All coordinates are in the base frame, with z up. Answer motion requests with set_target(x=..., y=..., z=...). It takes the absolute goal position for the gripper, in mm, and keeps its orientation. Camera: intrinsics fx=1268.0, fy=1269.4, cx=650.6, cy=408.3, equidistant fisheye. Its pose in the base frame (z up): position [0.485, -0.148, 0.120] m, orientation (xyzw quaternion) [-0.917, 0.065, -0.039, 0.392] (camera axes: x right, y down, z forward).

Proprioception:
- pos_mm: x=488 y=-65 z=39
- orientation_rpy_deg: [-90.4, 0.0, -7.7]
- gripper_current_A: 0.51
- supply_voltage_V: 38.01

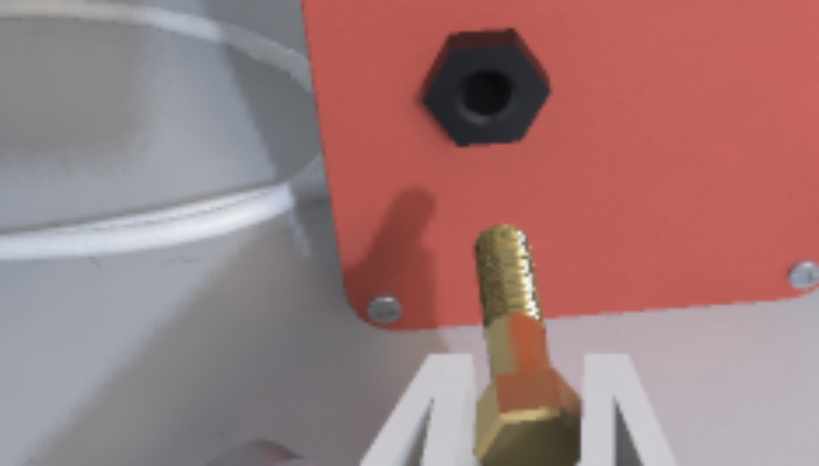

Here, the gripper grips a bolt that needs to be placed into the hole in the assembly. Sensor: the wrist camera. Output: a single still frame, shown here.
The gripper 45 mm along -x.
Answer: set_target(x=443, y=-65, z=39)

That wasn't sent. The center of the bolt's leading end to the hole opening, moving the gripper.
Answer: set_target(x=488, y=-34, z=40)
